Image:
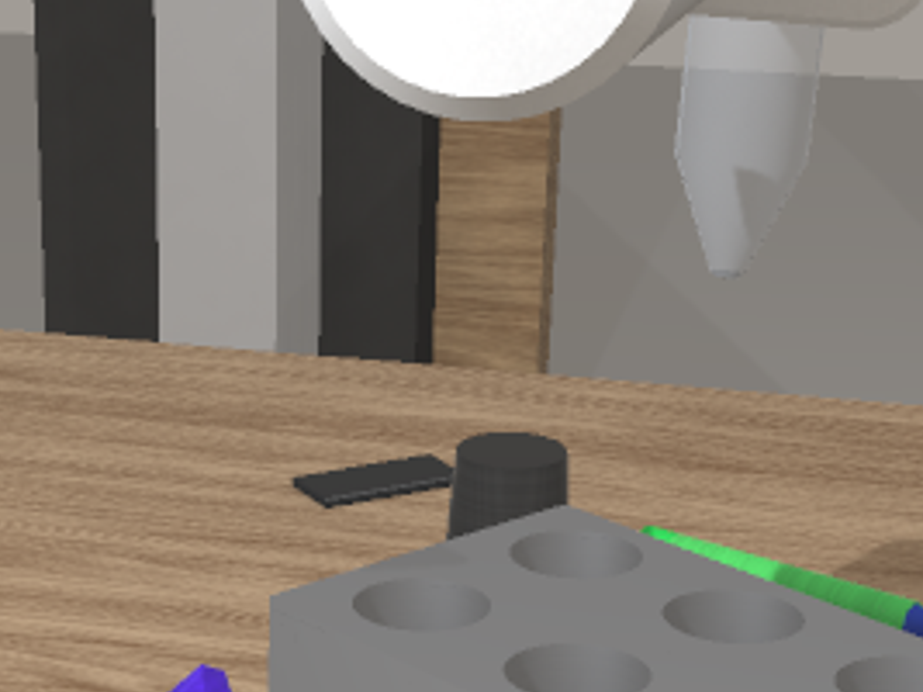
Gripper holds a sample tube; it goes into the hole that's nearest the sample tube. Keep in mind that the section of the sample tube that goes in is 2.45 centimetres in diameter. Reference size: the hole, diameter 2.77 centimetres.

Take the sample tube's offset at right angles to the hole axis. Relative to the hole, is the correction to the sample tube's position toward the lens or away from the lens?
Toward the lens

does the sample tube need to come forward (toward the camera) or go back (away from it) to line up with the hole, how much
forward, 12.2 mm

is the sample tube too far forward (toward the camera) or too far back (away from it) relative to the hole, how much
too far back, 12.2 mm

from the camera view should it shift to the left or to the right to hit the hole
to the right

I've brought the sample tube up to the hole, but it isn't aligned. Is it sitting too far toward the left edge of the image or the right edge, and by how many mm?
The left edge, 6.8 mm

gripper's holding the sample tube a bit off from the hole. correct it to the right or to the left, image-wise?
to the right

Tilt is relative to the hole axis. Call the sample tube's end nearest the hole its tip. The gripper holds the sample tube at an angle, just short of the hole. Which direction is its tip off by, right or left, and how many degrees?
Left, 2 degrees

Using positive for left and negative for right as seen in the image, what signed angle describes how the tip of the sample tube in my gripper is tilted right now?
2°

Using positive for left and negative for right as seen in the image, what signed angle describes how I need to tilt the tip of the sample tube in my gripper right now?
-2°
